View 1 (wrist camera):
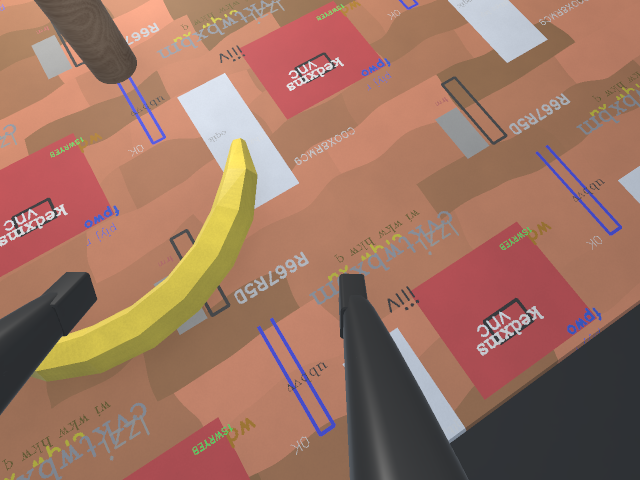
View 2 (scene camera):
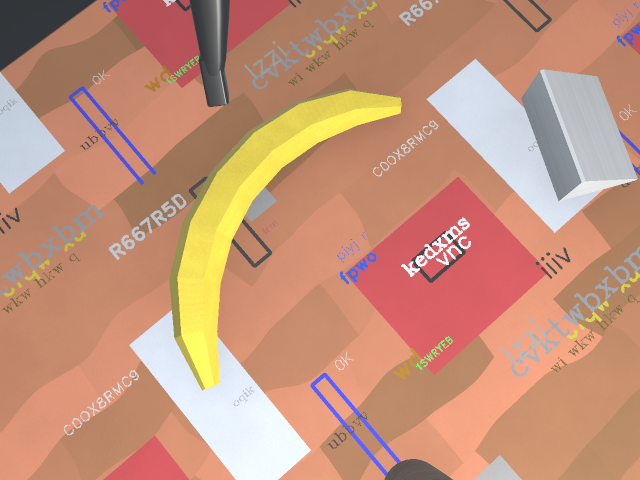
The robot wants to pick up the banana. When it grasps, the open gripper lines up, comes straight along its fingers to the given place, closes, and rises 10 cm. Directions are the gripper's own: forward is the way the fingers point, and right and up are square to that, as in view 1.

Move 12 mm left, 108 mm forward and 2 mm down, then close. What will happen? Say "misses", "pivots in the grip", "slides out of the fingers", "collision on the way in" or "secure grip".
secure grip

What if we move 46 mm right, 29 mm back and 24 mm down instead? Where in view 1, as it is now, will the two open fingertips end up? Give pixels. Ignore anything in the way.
(218, 408) and (495, 411)

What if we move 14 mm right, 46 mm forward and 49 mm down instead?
(195, 315) and (362, 316)

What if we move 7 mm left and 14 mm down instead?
(85, 318) and (318, 321)

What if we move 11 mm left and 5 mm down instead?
(66, 297) and (306, 299)

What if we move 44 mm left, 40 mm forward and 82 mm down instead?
(91, 372) and (249, 374)

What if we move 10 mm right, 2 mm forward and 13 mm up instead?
(116, 250) and (370, 252)
